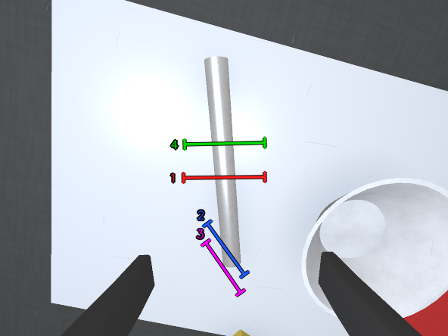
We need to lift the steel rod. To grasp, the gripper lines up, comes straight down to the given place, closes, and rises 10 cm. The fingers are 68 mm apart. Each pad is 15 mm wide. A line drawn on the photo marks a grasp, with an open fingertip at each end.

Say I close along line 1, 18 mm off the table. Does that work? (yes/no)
no
